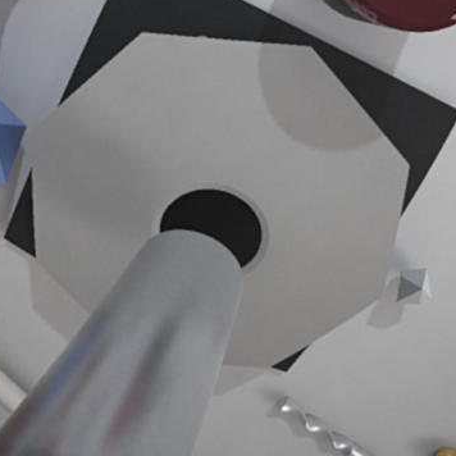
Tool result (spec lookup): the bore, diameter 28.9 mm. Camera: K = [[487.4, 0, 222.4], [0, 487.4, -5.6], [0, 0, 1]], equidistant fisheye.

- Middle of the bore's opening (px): (209, 236)
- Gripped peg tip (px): (187, 277)
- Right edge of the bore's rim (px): (260, 245)
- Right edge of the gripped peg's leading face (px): (242, 292)
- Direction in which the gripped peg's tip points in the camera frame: [0.18, 0.01, 0.98]
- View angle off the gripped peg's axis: 36°
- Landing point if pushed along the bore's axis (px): (194, 249)
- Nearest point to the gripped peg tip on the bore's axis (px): (204, 264)
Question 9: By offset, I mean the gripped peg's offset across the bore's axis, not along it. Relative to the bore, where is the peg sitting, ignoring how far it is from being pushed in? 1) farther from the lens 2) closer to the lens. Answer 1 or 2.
1
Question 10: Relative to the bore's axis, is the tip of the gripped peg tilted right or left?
Right
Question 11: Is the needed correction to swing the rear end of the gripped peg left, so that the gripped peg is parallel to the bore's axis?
No
